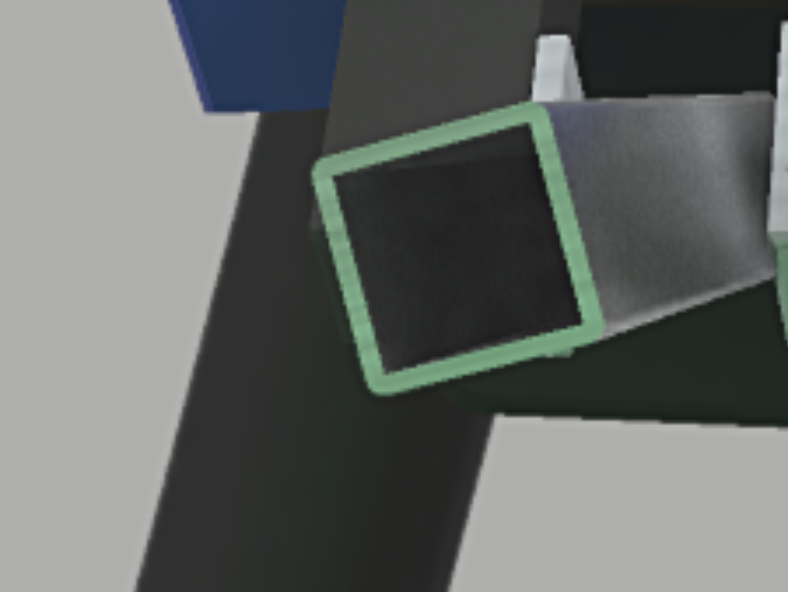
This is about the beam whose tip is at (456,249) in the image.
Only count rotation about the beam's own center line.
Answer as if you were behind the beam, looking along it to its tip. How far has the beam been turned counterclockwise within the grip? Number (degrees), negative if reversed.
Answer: -12
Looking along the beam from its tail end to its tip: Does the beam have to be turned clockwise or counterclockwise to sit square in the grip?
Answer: Counterclockwise
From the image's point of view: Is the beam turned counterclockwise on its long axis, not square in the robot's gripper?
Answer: Yes
